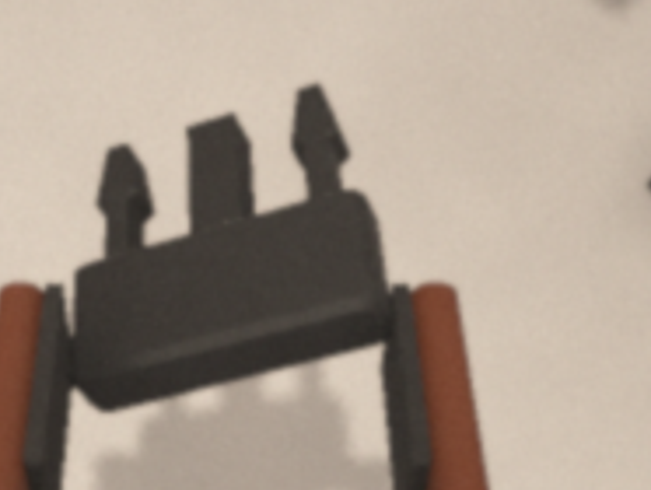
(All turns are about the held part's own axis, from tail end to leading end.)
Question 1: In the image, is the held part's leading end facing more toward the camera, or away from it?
away

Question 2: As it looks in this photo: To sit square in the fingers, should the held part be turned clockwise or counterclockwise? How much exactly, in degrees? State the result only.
clockwise, 22°

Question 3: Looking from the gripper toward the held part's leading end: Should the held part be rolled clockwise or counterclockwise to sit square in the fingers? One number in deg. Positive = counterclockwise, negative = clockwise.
-22

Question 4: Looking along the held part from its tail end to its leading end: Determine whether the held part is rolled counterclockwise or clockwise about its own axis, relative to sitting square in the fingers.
counterclockwise
